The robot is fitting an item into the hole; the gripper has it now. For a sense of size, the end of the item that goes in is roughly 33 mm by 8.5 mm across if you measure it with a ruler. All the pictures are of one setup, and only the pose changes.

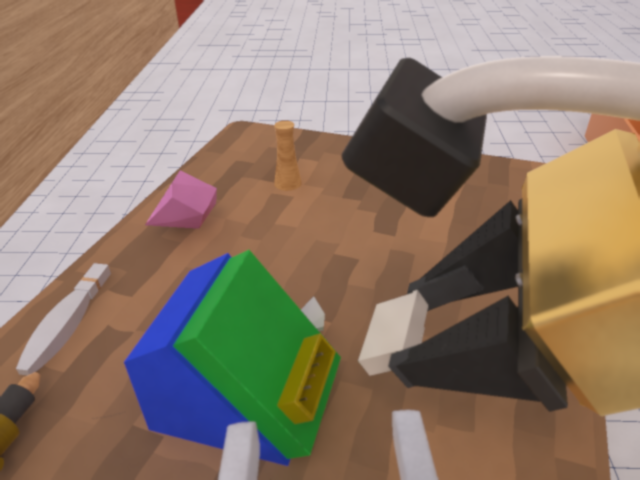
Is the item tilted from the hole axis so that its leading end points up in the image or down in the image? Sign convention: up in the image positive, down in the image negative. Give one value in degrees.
+1

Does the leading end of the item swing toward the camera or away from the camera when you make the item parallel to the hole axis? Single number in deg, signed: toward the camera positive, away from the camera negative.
+1

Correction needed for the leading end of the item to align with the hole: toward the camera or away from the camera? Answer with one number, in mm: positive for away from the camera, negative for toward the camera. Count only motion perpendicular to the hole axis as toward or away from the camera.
-11.5

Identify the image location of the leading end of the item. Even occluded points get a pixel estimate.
[372, 338]

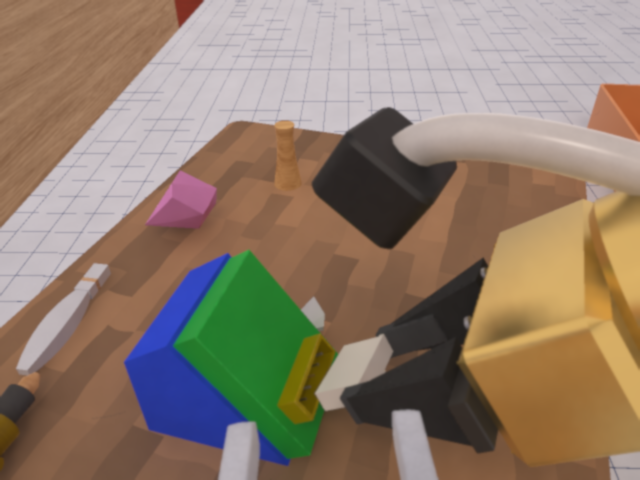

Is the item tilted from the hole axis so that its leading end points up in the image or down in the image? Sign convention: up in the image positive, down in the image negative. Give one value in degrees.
+1

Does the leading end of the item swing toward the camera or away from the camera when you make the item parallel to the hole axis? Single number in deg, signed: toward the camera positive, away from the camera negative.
-2

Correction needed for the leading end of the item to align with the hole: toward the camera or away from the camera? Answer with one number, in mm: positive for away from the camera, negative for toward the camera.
-5.3

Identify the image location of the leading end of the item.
[334, 376]

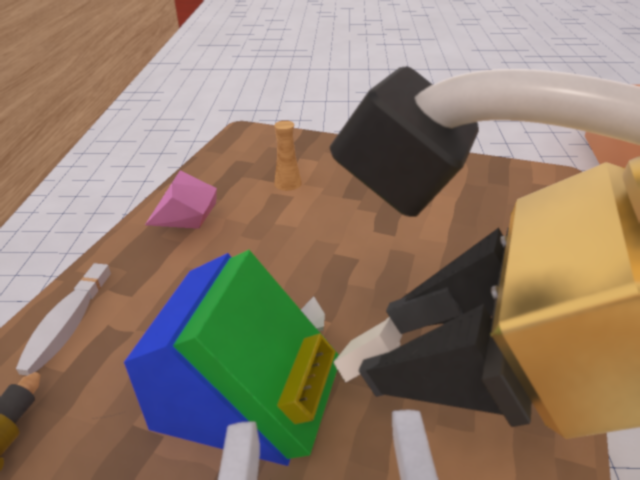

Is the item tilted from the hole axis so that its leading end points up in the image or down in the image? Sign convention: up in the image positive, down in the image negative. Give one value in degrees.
-14

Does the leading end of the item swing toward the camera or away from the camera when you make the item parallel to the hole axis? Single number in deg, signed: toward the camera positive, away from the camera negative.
-15

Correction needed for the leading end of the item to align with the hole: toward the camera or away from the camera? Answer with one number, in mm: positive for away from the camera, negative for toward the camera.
+0.3

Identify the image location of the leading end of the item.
[348, 360]

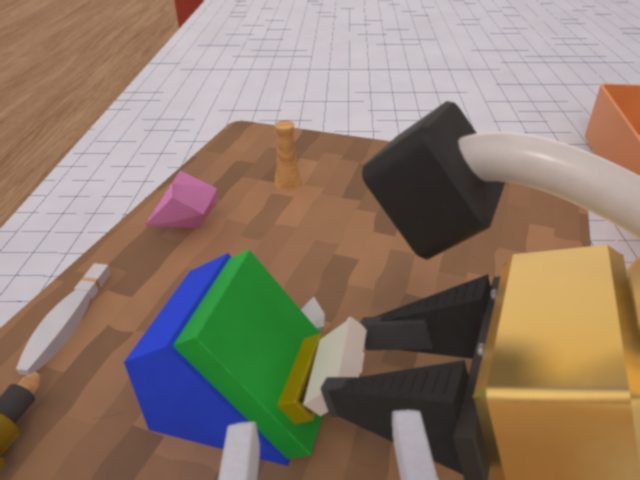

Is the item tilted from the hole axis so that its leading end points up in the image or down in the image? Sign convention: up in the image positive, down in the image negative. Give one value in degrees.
-13

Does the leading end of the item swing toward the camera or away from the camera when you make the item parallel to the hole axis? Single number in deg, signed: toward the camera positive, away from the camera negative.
+8

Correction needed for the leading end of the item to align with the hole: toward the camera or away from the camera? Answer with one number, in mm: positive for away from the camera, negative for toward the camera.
+3.8

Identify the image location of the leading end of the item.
[319, 376]

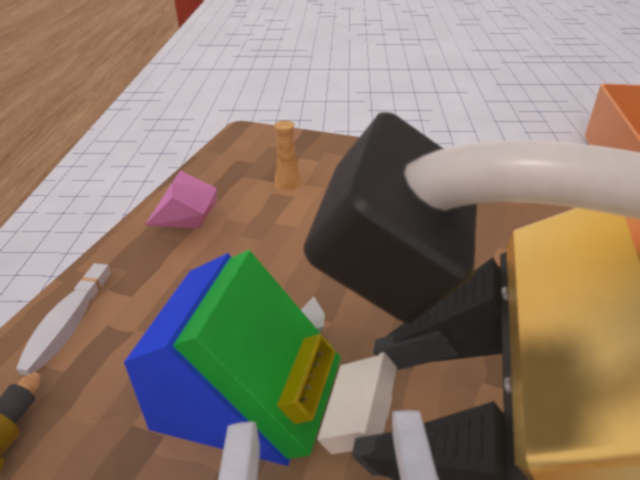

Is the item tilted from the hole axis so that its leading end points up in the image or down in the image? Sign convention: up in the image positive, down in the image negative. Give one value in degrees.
0

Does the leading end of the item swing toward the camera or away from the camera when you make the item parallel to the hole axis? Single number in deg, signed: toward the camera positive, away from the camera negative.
0

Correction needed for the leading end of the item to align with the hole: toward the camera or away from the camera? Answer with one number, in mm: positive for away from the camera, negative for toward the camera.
+15.4

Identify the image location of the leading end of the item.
[335, 407]
